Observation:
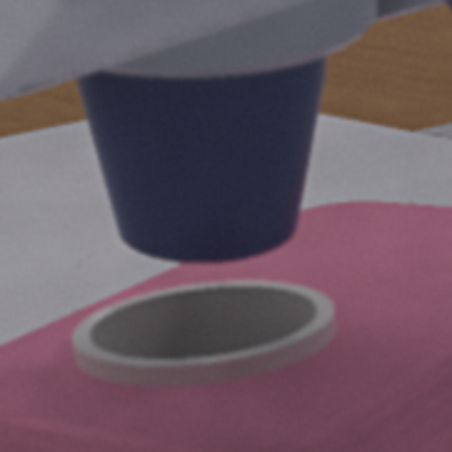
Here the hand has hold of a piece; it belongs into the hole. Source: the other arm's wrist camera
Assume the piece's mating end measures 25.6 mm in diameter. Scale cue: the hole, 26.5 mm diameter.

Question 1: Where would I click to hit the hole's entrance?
(203, 320)
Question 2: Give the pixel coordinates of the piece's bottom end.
(208, 225)
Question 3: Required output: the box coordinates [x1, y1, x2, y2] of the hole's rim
[89, 285, 317, 359]
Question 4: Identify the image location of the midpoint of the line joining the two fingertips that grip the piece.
(172, 26)
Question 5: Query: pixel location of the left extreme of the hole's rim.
(89, 334)
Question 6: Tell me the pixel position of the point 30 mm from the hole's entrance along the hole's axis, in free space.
(170, 59)
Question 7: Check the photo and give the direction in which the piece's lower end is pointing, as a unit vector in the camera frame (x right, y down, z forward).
[0.01, 0.86, 0.52]
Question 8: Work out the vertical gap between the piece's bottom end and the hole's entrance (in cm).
1.3 cm
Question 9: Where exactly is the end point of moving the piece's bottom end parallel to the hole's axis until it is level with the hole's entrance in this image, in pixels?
(222, 342)
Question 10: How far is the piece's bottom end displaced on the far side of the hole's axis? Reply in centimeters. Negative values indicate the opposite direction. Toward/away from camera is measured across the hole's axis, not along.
-0.9
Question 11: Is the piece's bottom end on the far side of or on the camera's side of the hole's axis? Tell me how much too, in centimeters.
Camera's side, 0.9 cm
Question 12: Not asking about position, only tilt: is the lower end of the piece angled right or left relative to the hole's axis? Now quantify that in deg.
Left, 4.0°
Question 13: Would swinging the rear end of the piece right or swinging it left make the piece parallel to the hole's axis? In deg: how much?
Left, 4.0°
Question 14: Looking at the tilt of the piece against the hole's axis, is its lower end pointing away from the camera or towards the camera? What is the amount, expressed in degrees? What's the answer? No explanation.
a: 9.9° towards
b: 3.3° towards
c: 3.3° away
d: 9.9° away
d
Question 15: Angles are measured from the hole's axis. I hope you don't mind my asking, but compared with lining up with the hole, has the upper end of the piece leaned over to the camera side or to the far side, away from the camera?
Camera side
